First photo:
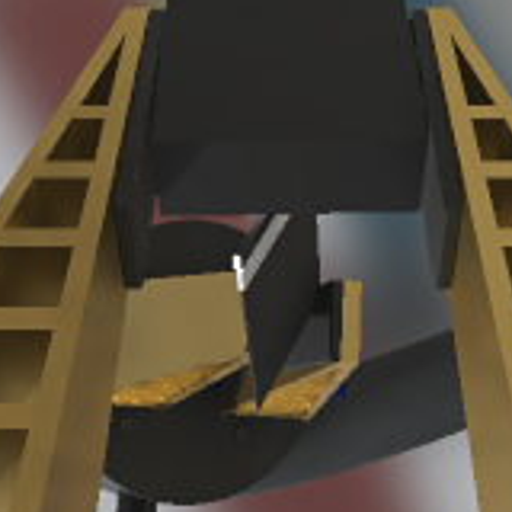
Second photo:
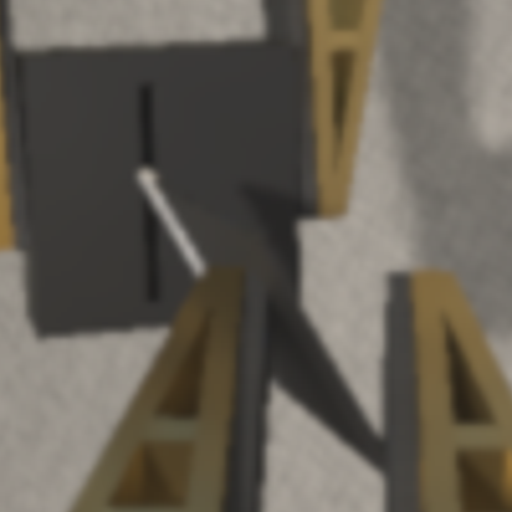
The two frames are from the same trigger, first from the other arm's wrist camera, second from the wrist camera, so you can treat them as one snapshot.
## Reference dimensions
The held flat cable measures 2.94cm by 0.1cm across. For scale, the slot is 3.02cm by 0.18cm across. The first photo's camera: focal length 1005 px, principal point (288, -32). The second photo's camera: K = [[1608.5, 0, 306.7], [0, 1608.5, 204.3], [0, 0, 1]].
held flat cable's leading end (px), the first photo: (276, 194)
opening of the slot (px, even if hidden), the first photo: (272, 113)
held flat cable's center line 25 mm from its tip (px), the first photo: (283, 275)
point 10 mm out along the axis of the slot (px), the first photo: (273, 155)
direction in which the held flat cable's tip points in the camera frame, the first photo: [-0.05, -0.78, -0.62]
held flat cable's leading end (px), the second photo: (194, 268)
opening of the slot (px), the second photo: (151, 194)
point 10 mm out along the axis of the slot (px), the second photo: (164, 206)
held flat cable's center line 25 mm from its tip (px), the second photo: (252, 310)
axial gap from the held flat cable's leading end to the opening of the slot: 26.8 mm
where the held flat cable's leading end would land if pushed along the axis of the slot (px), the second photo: (156, 231)
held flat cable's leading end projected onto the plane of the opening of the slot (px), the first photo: (275, 90)
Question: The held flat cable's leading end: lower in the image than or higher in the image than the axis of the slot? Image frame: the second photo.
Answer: lower
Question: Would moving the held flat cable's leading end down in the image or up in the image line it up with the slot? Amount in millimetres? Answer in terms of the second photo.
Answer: 5.1 mm up
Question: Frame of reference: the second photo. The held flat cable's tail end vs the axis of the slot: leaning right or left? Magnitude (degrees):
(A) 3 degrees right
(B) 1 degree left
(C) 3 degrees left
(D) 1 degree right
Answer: A
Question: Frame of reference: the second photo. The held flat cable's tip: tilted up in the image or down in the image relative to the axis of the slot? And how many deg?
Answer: 0 degrees
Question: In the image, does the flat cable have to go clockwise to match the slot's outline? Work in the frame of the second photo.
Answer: Yes.
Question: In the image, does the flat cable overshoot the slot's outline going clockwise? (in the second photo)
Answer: No.
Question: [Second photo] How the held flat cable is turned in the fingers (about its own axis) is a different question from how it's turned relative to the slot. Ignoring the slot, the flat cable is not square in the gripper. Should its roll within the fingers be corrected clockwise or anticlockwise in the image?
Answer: Clockwise
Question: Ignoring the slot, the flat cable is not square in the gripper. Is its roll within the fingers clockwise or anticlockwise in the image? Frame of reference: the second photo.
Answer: Anticlockwise
